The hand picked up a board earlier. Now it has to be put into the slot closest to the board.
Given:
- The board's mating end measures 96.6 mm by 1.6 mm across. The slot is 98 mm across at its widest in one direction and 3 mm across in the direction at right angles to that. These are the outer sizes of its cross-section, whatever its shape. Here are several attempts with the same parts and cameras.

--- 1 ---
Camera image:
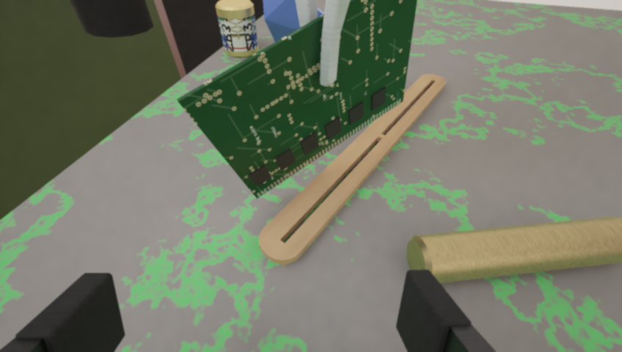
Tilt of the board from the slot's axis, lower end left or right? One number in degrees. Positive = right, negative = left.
10
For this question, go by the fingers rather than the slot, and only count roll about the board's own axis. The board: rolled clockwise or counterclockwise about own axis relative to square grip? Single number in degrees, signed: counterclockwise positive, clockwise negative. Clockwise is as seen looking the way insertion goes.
-20
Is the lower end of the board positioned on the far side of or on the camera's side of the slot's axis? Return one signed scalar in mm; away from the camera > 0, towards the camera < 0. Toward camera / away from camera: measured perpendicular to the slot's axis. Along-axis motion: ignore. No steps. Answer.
8.3
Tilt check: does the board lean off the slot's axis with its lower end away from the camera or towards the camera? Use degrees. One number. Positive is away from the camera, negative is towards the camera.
14
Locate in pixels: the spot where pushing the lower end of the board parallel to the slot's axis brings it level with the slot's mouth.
(330, 168)
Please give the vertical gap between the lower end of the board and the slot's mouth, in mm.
15.9 mm

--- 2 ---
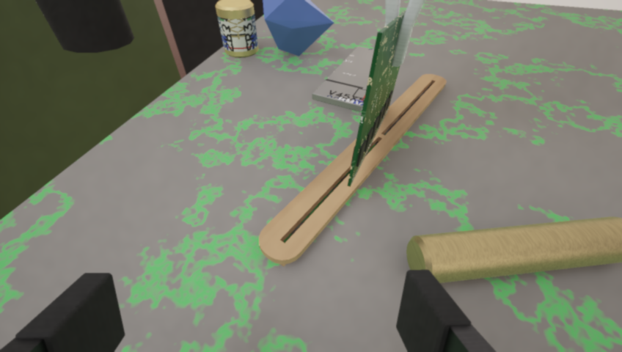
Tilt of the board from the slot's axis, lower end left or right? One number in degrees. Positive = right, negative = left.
-1
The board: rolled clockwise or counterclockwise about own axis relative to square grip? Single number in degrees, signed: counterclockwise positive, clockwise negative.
0
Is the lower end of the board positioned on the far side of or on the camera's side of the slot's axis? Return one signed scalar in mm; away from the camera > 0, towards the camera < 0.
32.1
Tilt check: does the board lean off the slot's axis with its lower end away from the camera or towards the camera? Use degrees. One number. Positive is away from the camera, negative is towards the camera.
-7
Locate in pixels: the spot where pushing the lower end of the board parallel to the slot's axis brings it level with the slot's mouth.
(370, 148)
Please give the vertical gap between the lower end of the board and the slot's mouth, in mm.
6.3 mm

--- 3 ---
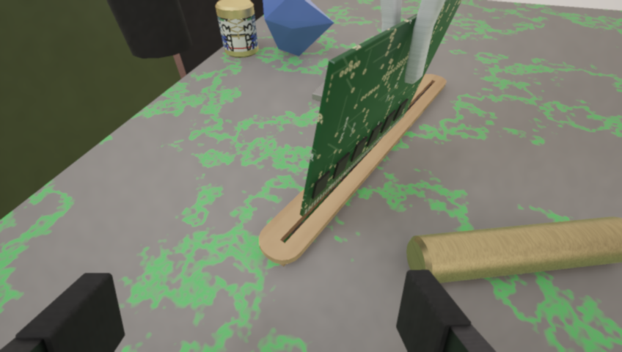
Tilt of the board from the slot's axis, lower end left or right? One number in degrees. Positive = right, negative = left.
-7
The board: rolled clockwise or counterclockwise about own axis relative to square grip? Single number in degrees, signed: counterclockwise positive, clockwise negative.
0
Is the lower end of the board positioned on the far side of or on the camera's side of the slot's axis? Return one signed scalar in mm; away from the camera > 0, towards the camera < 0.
2.7
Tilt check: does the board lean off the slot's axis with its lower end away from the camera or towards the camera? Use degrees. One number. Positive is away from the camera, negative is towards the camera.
3
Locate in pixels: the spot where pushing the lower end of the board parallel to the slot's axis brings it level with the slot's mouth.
(356, 179)
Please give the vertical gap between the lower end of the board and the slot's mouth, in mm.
16.8 mm

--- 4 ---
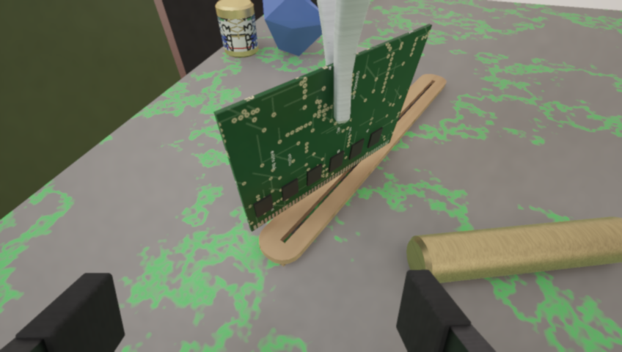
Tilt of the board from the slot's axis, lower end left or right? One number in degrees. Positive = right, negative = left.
-2
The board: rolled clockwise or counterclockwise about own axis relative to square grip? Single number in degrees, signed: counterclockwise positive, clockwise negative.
27
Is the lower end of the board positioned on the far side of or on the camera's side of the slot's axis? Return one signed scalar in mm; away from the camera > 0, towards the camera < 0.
-5.4
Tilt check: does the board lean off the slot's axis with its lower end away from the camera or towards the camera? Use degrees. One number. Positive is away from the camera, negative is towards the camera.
5
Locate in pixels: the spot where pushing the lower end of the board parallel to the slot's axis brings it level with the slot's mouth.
(328, 185)
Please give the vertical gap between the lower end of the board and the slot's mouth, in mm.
4.3 mm

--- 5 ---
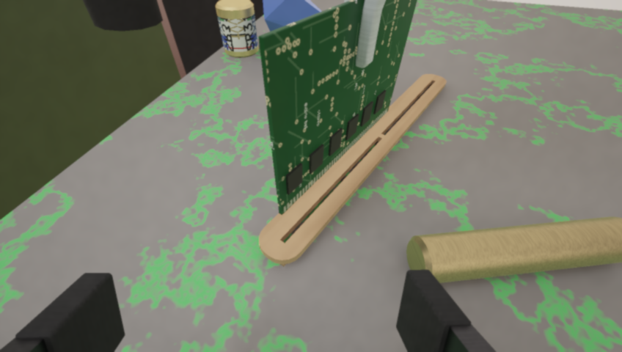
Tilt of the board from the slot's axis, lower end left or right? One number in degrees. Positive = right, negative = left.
0
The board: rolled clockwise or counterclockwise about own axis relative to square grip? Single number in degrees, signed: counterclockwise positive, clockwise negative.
0
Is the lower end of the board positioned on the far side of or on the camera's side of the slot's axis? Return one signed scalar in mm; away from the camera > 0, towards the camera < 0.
0.0
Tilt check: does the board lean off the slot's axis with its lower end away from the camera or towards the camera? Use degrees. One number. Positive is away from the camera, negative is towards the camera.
0
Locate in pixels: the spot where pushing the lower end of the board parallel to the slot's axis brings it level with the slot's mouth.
(340, 180)
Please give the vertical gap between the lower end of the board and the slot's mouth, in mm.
20.0 mm

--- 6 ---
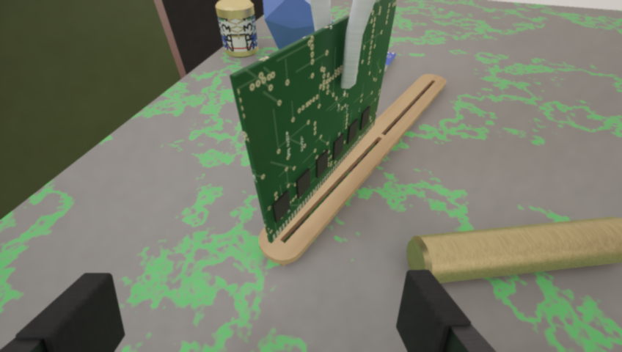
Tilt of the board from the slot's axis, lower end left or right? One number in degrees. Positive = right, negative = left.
2
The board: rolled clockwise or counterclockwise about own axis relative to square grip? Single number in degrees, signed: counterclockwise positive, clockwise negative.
-30
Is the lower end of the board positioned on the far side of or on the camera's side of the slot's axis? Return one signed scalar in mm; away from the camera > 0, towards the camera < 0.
-9.2
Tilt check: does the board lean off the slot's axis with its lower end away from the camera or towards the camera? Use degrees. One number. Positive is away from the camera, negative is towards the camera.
-1
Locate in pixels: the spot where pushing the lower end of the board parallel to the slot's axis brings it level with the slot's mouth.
(330, 191)
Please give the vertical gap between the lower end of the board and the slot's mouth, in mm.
14.9 mm

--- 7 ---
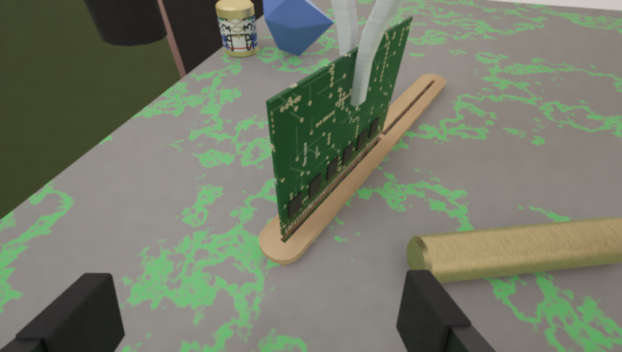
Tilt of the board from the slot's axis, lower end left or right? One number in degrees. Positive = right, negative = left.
0
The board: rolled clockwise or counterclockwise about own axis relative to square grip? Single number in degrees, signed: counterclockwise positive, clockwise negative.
0
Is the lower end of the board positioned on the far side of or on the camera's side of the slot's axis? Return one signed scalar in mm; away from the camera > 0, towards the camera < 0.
-0.2
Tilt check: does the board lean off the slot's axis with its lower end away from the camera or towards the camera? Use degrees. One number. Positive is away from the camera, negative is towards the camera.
0
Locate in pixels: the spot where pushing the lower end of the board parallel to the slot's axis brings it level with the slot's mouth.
(339, 180)
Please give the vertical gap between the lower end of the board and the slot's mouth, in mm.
4.2 mm

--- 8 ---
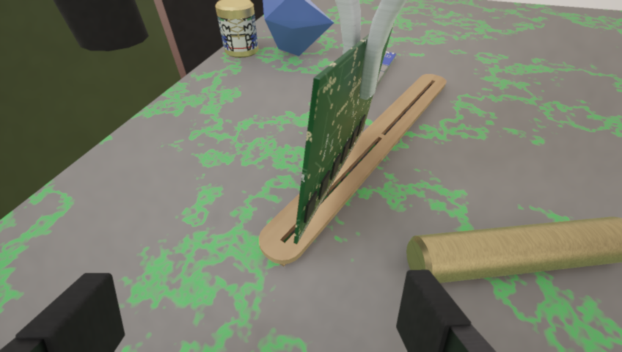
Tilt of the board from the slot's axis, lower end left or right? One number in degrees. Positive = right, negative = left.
-5
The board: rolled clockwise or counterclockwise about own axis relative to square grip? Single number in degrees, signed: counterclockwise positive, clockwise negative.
8
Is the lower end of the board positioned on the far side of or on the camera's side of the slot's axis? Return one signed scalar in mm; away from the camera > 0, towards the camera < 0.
-4.8
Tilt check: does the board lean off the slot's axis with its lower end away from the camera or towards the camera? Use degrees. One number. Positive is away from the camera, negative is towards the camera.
-5
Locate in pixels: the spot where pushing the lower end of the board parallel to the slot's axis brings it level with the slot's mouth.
(334, 185)
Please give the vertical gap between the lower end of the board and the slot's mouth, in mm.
8.6 mm
